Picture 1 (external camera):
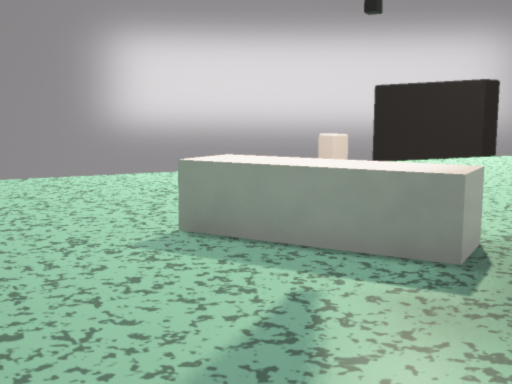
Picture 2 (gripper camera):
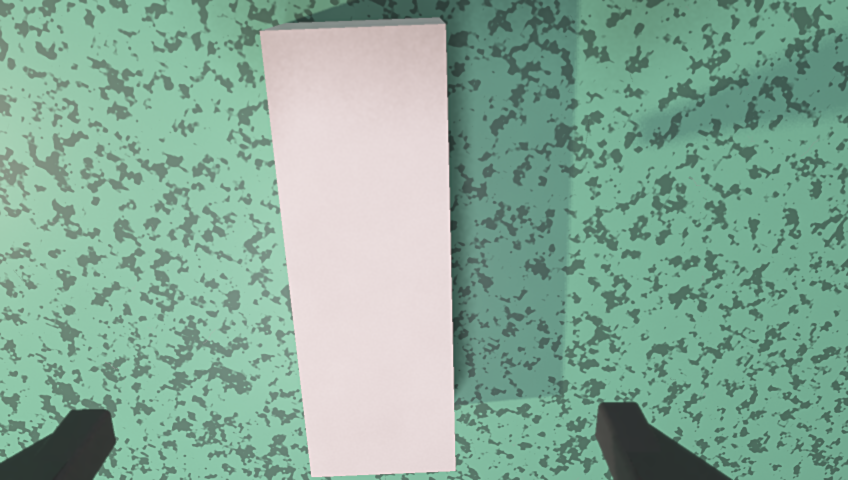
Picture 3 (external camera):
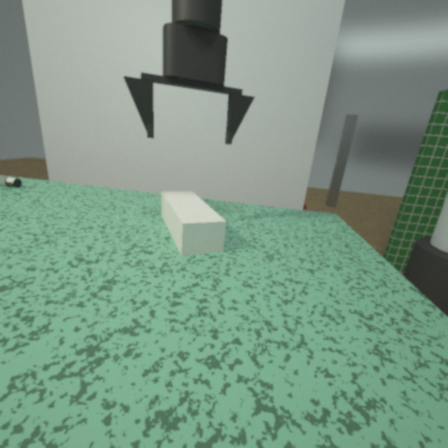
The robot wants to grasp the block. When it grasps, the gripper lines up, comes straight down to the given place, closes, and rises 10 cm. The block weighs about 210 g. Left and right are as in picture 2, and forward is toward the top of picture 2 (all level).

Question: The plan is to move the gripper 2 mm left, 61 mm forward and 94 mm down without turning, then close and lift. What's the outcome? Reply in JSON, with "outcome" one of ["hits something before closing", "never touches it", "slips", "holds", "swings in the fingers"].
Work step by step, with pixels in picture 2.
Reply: Open fingertips: (208, 34) and (519, 33)
Their height above the table: 18 mm
Way in: clear.
The fingers overlap it by 19 mm from their tips.
Width at the pads: 46 mm
Once gripped, the pads press on it head-on.
Weight: about 210 g
Center of mass: (373, 255), 68 mm horizontally from the middle of where it's gripped
The pads can hold that.
Answer: {"outcome": "holds"}

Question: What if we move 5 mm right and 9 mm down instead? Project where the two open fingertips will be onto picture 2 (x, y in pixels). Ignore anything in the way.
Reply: (158, 398) and (608, 392)

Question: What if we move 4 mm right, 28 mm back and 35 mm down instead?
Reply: (206, 433) and (563, 428)
